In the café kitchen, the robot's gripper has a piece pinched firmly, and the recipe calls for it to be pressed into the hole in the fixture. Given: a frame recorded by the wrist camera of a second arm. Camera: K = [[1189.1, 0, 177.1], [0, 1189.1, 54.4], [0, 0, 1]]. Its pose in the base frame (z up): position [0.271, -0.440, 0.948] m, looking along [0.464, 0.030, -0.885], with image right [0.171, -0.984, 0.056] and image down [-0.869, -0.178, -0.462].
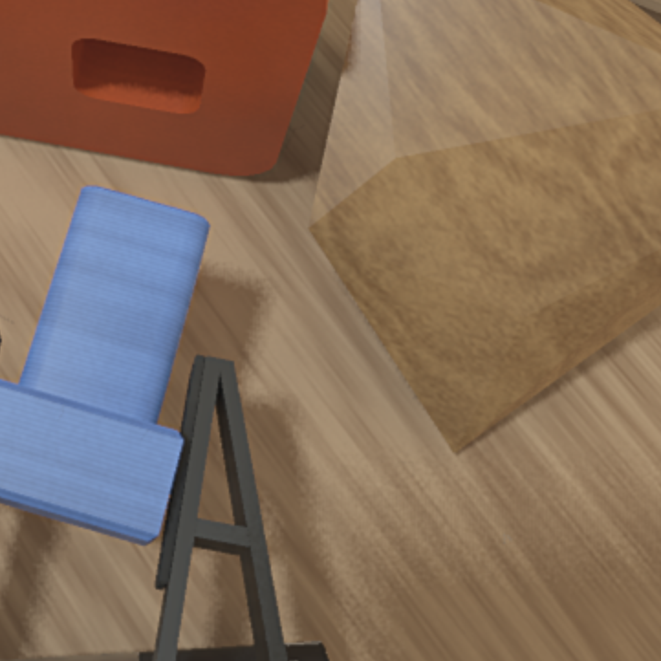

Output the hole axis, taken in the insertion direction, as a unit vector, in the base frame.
[1.00, 0.00, 0.00]
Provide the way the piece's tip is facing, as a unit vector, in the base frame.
[0.99, -0.09, 0.07]
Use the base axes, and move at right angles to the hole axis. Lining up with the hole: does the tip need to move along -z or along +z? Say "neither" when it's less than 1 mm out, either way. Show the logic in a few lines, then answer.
Move right ≈ -5.6 mm, along [0.00, -1.00, -0.05]
Move to the far side ≈ 0.6 mm, along [0.00, 0.05, -1.00]
z: -5.6 × -0.05 + 0.6 × -1.0 = -0.3 mm
So: neither
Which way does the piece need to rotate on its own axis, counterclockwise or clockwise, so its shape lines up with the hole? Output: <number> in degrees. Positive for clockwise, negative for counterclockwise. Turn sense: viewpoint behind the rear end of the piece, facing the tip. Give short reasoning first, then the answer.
Across its tip, its midline runs from [85, 201] to [205, 234]
Matched to the hole, that would run from [85, 201] to [205, 234]
So it's rolled about 0°
So: 0
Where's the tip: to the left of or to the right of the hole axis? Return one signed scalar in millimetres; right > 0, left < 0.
+5.6
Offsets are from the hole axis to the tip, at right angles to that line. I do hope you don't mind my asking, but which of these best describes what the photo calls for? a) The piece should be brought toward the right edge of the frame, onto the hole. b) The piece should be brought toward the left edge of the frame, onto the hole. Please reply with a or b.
b
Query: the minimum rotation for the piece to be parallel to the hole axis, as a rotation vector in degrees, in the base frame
[0, 4, 5]
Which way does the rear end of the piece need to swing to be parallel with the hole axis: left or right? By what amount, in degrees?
right, 5 degrees
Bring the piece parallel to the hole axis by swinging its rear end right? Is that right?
yes
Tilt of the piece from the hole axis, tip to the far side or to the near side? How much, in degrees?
near side, 4 degrees
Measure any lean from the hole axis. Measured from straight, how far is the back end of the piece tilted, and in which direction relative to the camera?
4°, away from the camera
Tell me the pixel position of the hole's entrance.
[137, 77]
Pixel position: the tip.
[145, 217]
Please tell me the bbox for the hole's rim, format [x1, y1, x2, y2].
[70, 34, 207, 117]
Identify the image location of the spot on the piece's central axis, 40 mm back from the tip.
[64, 491]
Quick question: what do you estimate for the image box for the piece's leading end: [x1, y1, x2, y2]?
[83, 182, 209, 250]
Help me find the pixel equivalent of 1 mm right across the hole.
6.3
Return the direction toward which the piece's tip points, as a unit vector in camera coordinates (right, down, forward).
[0.27, -0.88, 0.40]
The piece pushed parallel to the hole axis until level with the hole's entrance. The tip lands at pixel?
[171, 83]
